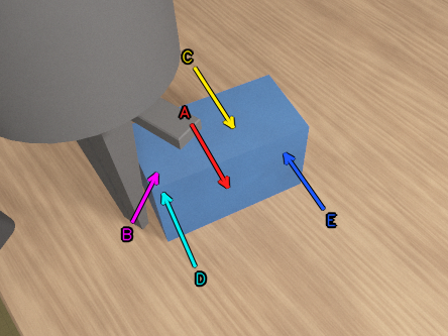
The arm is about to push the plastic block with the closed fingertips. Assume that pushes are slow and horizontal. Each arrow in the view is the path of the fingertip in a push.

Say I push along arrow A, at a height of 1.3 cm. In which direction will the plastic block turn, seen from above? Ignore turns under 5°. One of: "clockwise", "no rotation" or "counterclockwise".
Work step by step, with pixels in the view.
The push goes from (192, 125) to (227, 186).
In the view, it goes mostly down.
The center of mass is at (218, 157). Projected to the push's height, it's at (220, 173).
The push's line passes through the center of mass.
Pushing down, through the center of mass, slides it with almost no turn.
Answer: no rotation
